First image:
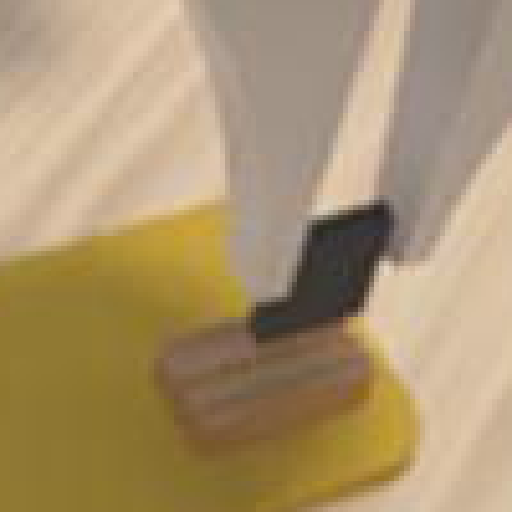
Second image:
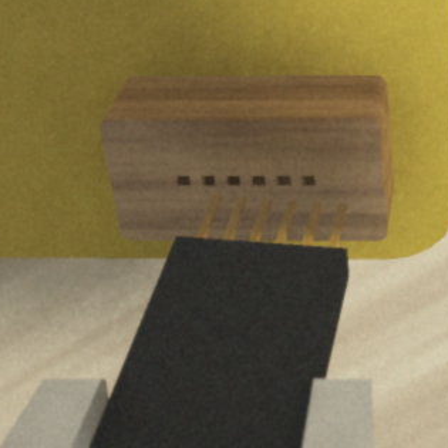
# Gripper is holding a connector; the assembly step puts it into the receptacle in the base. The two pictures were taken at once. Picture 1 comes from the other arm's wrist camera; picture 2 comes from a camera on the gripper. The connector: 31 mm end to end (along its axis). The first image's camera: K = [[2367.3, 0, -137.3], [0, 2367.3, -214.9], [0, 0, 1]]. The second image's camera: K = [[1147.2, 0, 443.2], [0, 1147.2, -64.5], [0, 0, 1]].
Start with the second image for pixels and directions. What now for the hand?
Swing the connector's back end 6° toward the camera, pivoting on its tip. Turn it 2° counterclockwise, as seen from its back end. Move the connector 3.8 mm left. Then guide it straight in.
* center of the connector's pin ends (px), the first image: [296, 347]
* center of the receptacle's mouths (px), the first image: [267, 357]
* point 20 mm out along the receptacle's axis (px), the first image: [291, 266]
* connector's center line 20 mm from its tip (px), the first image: [320, 270]
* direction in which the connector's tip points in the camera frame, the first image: [-0.03, 0.69, 0.72]
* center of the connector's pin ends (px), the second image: [280, 201]
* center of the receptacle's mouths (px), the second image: [245, 181]
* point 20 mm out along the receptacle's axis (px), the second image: [197, 328]
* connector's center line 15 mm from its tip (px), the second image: [241, 322]
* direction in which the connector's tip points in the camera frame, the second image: [0.10, -0.51, 0.85]
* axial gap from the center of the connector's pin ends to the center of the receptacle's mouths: 1.8 mm
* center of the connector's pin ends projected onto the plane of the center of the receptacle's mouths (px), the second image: [283, 189]
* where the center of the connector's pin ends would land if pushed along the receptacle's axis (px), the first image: [294, 355]
